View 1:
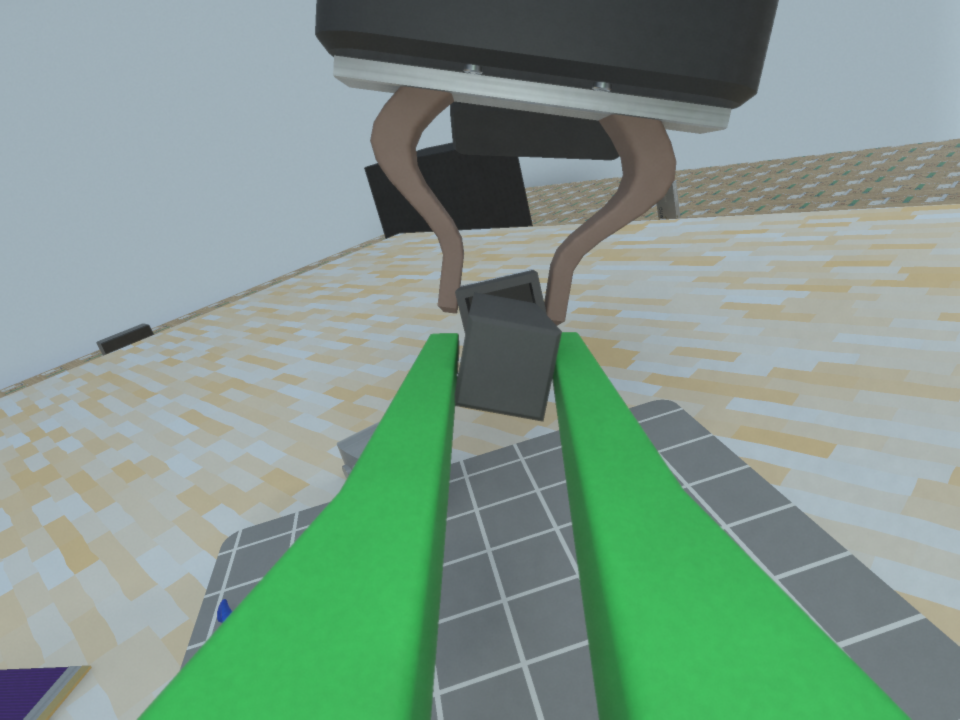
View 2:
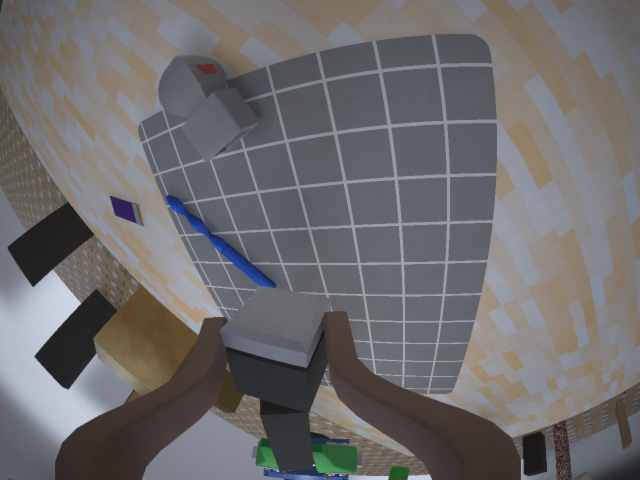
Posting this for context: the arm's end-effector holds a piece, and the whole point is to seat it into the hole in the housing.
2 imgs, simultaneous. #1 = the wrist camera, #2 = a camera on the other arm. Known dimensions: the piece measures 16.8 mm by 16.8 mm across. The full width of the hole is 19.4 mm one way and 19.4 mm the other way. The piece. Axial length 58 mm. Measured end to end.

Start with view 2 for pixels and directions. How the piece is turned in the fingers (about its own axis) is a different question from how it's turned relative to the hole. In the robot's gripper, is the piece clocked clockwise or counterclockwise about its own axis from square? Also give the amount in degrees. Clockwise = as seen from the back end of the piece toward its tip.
11 degrees clockwise
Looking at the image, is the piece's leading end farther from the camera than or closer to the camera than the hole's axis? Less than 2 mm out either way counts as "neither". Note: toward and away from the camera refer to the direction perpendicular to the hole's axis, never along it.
neither
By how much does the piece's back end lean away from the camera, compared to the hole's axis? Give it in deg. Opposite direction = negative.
0
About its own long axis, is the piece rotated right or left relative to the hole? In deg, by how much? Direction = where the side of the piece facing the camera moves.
24 degrees right
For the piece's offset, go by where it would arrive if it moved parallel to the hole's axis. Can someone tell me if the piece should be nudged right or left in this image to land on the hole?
It should be nudged right.
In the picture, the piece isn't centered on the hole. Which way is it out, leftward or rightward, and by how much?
Leftward, 1.8 mm
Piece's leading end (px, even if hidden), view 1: x=499, y=328
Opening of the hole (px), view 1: x=505, y=323
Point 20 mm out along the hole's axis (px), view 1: x=506, y=332
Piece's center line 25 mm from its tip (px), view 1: x=501, y=342
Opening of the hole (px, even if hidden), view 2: x=285, y=375
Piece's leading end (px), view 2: x=282, y=394
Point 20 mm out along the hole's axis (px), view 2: x=289, y=407
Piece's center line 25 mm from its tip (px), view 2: x=289, y=427
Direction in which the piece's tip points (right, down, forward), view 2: [-0.01, -0.93, -0.36]
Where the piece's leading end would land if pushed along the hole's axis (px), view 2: x=279, y=375
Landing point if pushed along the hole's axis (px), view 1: x=499, y=323
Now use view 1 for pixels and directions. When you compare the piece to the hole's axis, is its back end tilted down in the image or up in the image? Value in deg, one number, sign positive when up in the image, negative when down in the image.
0
